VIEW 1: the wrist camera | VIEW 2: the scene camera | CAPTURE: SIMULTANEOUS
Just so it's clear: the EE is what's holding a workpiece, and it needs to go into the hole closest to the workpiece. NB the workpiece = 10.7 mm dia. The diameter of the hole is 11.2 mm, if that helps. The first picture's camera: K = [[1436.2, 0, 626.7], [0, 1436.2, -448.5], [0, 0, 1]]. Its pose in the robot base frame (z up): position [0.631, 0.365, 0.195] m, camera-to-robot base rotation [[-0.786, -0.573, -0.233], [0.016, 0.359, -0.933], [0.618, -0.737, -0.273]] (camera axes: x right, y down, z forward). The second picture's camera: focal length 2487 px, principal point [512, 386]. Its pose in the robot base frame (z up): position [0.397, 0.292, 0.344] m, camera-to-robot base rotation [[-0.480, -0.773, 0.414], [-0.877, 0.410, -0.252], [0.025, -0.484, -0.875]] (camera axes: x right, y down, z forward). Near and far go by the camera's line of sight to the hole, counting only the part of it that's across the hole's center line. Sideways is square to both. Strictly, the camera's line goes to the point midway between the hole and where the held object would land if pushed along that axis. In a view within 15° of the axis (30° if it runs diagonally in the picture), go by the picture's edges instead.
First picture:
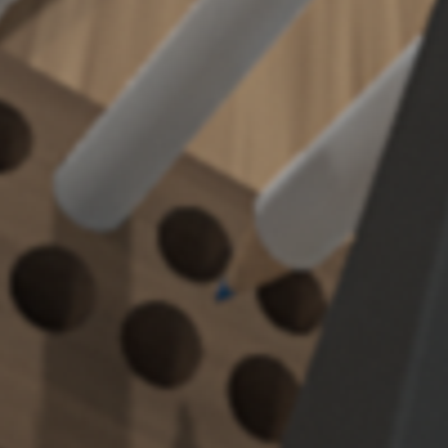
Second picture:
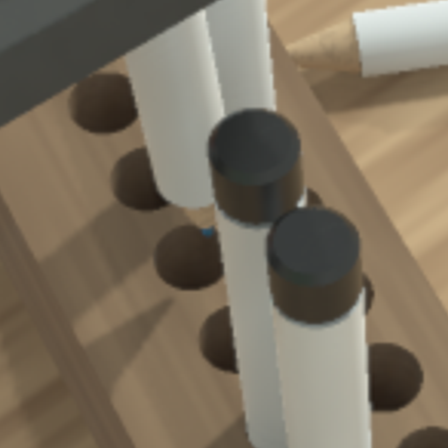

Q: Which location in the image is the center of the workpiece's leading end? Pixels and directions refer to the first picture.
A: [218, 298]
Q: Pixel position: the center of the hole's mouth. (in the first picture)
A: [162, 343]
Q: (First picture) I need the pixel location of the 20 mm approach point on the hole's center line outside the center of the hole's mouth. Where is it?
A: [251, 244]
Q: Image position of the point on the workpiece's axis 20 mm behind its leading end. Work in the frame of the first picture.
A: [312, 206]
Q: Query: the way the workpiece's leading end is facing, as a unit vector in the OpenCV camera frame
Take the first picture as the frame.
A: [-0.64, 0.70, 0.31]
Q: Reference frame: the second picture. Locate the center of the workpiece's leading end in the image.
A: [208, 232]
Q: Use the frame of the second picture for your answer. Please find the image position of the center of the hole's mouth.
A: [192, 257]
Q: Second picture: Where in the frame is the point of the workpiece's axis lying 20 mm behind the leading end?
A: [191, 157]
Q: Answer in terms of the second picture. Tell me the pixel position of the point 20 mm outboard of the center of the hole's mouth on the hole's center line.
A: [179, 178]
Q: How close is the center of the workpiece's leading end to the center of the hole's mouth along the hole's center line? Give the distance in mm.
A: 8.0 mm
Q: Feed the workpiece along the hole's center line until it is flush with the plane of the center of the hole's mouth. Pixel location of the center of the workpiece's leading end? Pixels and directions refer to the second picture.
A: [213, 263]
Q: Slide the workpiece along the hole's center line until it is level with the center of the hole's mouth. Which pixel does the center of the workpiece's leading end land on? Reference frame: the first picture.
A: [183, 336]
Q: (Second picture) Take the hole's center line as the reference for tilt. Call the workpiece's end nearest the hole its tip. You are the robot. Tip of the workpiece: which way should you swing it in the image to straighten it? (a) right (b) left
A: b
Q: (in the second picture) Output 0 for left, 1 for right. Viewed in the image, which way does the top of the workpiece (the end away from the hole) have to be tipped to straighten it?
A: 1
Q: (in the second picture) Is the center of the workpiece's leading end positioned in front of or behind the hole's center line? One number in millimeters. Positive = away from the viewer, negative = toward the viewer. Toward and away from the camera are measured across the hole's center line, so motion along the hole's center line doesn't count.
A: -1.5
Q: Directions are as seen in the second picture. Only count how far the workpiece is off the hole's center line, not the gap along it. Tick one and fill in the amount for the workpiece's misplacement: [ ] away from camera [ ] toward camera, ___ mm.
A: Toward camera, 1.5 mm
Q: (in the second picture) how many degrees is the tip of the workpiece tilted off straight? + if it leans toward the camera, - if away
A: -2.7°
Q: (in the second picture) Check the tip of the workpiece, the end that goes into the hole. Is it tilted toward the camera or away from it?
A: Away from it
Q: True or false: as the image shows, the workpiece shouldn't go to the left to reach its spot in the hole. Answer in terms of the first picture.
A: False
